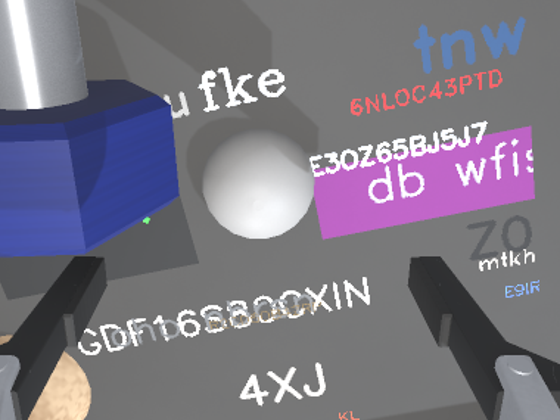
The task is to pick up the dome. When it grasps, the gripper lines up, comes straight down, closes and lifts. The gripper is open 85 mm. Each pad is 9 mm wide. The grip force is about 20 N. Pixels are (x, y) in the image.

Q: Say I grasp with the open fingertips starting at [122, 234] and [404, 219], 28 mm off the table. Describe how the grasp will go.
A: The fingers miss it, and close on air.
